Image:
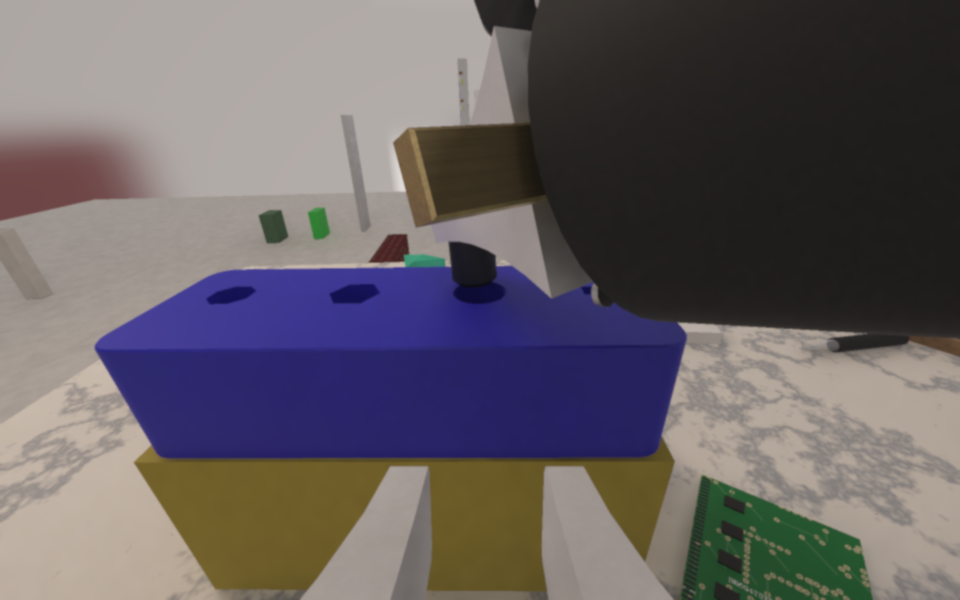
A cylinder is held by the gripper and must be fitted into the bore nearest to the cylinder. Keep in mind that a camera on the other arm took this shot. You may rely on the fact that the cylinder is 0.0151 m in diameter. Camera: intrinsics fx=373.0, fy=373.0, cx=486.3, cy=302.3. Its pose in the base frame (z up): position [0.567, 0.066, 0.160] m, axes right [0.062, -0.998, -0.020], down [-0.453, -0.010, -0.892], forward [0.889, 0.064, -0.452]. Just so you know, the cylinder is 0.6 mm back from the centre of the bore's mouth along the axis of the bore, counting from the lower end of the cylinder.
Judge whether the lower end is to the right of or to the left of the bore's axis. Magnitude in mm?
1.5 mm left
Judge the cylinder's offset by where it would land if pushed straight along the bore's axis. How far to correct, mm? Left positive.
-1.5 mm
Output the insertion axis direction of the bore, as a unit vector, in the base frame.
[0.00, 0.00, -1.00]
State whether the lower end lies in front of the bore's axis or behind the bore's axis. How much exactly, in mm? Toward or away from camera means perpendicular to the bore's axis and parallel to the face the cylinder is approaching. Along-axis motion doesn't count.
6.6 mm behind
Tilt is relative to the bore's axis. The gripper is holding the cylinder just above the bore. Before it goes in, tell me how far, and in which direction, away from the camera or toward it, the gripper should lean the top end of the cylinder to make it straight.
4 degrees, toward the camera
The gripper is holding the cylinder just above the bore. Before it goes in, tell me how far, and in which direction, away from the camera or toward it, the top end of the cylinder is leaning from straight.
4 degrees, away from the camera
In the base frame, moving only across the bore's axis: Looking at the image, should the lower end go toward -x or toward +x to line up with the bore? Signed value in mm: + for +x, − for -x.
-6.4
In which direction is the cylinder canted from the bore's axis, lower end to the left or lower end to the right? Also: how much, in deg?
3° right
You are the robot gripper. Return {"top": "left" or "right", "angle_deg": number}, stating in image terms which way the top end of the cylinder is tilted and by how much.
{"top": "left", "angle_deg": 3}
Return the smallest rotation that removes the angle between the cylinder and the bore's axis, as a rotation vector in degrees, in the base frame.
[3, -4, 0]
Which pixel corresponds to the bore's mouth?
[479, 291]
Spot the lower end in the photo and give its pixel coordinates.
[475, 282]
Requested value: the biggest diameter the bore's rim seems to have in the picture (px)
48
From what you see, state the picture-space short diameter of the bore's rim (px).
20
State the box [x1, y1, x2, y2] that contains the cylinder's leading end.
[458, 276, 491, 287]
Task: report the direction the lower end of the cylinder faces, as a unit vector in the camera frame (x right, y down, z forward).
[0.07, 0.92, 0.39]
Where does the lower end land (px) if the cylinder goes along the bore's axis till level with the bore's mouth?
[475, 283]
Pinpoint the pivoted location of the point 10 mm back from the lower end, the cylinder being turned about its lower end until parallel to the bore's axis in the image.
[474, 254]
